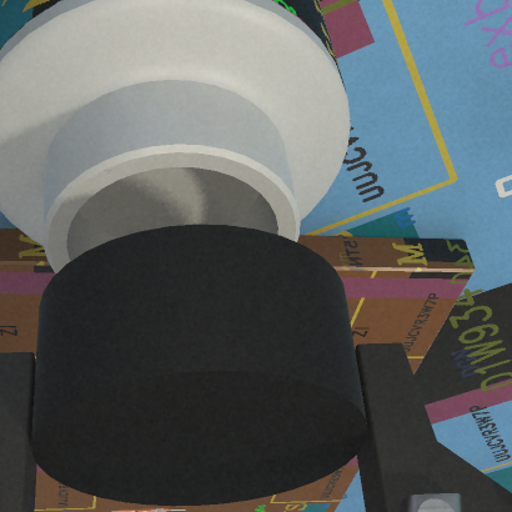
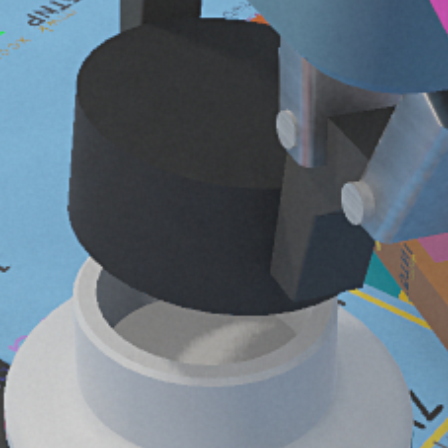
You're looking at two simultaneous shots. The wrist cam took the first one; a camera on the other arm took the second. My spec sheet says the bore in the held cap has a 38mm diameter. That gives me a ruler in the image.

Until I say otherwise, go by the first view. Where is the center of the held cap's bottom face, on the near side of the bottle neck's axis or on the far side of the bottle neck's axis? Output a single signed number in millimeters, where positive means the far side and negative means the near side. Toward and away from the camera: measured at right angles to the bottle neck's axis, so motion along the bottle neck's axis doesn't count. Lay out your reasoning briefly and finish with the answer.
The first view: leading end at (193, 314), bottle neck at (173, 243)
The second view: leading end at (218, 217), bottle neck at (203, 291)
Let g be the gap along the axis, d the offset away from the first view's camera, and s the offset to the right in the first view
s ≈ 1.8 mm
In the first view it looks 10.2 mm out along the axis: 0.76 g + 0.65 d - 0.01 s = 10.2
In the second view it looks 2.2 mm across the axis (right is positive): 0.86 d - 0.51 s = 2.2
Solving: g = 10.3 mm, d = 3.6 mm
Answer: 3.6

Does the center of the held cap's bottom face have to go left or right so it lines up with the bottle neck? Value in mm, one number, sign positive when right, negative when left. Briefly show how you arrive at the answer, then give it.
Leading end at (193, 314), bottle neck at (173, 243)
Gap along the axis ≈ 10.4 mm
Pushed straight on, it lands at (187, 258)
Its miss has a component of 12.2 px right
Scale that way ≈ 6.83 px/mm
Offset = 12.2 / 6.83 = 1.8 mm
Answer: -1.8

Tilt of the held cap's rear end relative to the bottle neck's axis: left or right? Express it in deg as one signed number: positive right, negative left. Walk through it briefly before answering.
Leading end at (193, 314)
20 mm back along its center line: (200, 447)
If it were straight, that would be at (207, 440)
The difference has a component of 7.2 px left
At about 7.83 px/mm, that's 7.2 / 7.83 = 0.9 mm
Its rear end leans asin(0.9 / 20) = 3° that way, so its leading end points right
Answer: -3

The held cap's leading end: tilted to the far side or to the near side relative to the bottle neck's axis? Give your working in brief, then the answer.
If it were straight, the held cap would be seen about 54° from end-on
It's seen about 59° from end-on
Its rear end leans 59 - 54 = 5° to the far side, so its leading end points to the near side
Answer: Near side
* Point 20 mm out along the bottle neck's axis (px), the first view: (184, 358)
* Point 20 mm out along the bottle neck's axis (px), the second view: (202, 173)
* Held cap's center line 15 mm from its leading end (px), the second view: (229, 127)
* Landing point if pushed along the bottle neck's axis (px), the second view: (219, 276)
